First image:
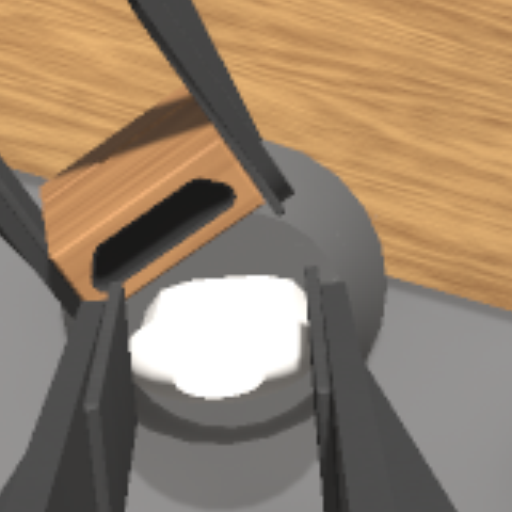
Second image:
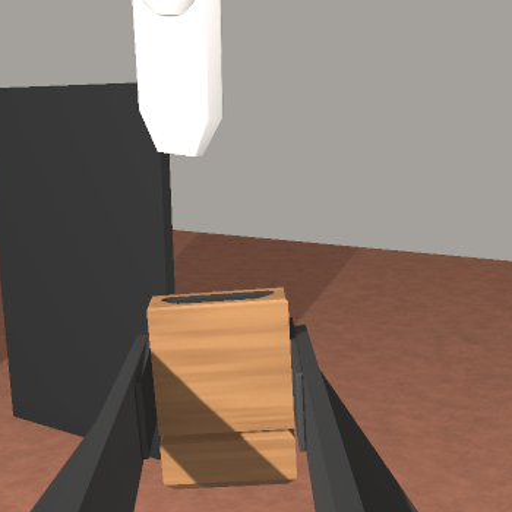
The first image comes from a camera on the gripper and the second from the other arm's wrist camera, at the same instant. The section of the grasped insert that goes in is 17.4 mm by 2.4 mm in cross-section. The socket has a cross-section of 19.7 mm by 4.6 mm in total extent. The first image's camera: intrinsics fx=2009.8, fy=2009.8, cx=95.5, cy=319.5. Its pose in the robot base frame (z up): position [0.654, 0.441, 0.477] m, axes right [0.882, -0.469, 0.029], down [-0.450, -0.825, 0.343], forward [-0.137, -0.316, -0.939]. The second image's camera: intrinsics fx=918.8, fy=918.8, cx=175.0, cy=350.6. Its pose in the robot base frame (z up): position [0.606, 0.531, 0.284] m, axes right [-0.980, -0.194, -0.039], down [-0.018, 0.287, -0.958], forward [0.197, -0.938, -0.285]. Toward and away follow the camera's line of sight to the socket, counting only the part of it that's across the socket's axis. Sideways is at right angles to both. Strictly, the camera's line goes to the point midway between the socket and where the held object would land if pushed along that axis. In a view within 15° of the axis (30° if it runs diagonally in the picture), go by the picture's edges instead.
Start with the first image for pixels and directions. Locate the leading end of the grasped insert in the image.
(228, 283)

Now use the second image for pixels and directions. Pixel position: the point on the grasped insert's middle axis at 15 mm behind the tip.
(174, 65)

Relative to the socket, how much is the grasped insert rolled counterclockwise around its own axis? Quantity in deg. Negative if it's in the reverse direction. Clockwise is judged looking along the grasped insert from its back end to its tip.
-30.0

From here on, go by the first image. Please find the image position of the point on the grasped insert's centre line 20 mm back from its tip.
(224, 321)

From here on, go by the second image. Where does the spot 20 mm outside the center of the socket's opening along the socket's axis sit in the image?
(209, 187)

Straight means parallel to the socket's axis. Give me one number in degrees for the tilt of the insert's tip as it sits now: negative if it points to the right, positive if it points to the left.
+2.5°

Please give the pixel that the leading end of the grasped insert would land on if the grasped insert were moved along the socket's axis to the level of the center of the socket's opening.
(190, 296)

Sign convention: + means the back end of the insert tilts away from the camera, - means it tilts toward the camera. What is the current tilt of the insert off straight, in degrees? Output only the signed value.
-10.3

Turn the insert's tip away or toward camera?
toward

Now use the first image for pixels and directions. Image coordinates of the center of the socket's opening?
(157, 231)

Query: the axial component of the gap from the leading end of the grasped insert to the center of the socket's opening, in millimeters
26.1

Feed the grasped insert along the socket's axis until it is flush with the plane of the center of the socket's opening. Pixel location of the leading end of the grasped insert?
(201, 219)

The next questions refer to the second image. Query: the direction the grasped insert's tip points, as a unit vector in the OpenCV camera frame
[0.04, 0.89, 0.45]

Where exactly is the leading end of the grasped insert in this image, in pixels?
(178, 153)

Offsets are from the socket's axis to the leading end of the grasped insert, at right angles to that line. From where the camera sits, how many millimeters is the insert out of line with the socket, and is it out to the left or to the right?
5.0 mm, to the left

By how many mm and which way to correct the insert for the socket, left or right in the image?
5.0 mm right

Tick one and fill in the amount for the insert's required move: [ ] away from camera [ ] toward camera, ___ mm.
Toward camera, 2.3 mm

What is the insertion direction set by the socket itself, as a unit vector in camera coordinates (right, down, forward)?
[0.09, 0.95, 0.29]

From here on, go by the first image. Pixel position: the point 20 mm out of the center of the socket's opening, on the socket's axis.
(174, 279)

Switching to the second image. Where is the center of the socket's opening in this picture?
(217, 297)
